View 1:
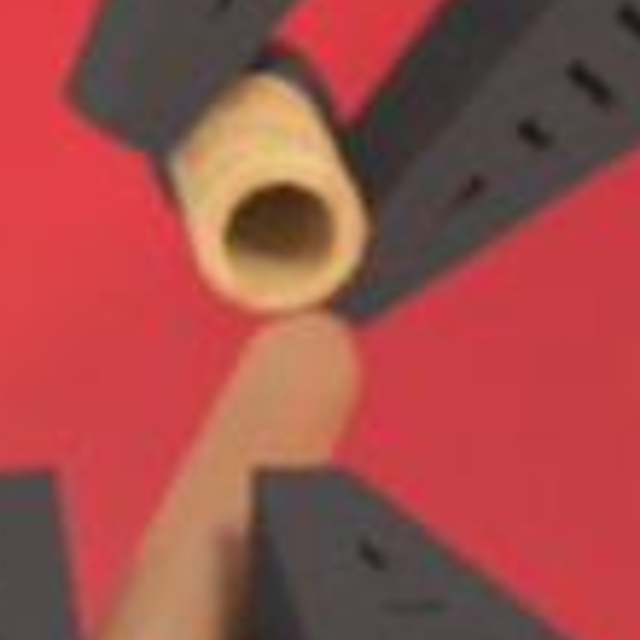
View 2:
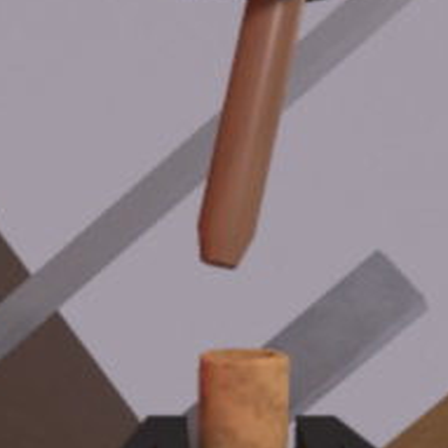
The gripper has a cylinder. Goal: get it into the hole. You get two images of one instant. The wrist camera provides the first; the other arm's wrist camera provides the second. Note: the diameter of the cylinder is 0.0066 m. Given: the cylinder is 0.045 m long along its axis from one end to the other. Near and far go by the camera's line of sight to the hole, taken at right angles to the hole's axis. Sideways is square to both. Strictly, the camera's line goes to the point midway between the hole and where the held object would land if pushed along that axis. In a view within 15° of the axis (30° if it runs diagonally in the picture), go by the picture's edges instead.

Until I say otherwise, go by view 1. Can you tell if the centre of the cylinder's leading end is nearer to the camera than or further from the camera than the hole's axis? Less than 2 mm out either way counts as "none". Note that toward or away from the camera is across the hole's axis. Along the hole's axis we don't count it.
further
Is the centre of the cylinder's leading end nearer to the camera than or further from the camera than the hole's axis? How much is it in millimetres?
3.4 mm further
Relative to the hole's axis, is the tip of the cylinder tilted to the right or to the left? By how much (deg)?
17° right
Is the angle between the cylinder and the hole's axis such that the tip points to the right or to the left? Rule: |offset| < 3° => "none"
right
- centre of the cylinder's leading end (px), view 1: (313, 347)
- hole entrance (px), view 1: (279, 235)
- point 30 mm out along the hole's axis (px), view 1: (355, 433)
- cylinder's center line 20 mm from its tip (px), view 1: (241, 494)
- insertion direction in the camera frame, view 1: [-0.01, -0.33, 0.94]
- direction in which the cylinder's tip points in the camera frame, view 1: [0.30, -0.34, 0.89]
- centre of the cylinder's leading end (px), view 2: (218, 264)
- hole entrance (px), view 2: (243, 354)
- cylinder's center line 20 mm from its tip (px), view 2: (255, 92)
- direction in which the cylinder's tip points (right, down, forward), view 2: [-0.22, 0.97, -0.09]
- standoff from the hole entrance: 9.8 mm
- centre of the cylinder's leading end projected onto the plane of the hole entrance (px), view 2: (217, 351)
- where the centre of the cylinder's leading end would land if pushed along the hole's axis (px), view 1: (291, 288)
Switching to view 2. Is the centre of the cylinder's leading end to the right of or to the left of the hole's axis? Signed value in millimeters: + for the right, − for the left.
-2.9
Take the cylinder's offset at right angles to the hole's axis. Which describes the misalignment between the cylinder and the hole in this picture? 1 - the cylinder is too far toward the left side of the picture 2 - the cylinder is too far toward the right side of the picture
1
